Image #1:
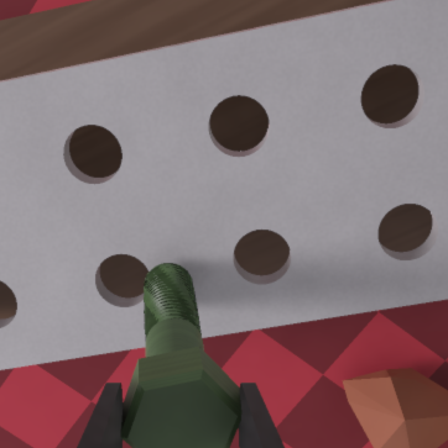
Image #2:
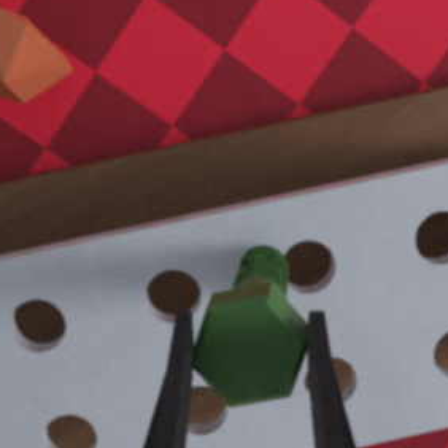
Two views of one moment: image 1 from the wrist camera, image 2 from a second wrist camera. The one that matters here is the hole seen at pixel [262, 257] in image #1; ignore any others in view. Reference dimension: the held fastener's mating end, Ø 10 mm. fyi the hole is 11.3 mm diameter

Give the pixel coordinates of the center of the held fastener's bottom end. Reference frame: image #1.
x=168, y=285

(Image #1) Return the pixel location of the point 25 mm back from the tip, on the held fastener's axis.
x=173, y=336

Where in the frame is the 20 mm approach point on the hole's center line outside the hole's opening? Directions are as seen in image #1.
x=263, y=291

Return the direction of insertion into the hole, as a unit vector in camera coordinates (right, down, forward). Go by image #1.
[0.08, -0.37, 0.92]

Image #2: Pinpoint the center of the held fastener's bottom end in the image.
x=263, y=268

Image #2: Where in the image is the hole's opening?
x=173, y=296

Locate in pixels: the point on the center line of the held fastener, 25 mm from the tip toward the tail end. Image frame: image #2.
x=258, y=299

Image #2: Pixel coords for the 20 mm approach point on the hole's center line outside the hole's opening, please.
x=172, y=327

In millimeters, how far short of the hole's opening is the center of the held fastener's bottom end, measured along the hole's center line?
1 mm

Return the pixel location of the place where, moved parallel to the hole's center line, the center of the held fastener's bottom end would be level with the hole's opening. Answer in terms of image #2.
x=263, y=266

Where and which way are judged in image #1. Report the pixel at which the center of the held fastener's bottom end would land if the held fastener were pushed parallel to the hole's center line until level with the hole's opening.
x=168, y=283

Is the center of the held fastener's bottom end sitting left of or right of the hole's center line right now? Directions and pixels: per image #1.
left

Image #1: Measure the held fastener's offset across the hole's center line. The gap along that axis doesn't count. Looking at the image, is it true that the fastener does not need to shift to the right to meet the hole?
No

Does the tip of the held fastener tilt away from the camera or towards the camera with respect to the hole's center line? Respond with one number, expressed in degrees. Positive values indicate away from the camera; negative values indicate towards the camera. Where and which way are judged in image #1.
-1

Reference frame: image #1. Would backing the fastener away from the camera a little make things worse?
Yes

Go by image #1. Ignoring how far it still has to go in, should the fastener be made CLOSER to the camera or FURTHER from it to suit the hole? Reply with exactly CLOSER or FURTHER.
CLOSER

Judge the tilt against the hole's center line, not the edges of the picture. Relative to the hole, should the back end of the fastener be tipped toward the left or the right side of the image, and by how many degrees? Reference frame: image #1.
Toward the left side, 7 degrees

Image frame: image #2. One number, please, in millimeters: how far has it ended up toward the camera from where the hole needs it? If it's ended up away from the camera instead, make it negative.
+3 mm

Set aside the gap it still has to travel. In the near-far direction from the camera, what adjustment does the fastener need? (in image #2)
Move it farther from the camera.
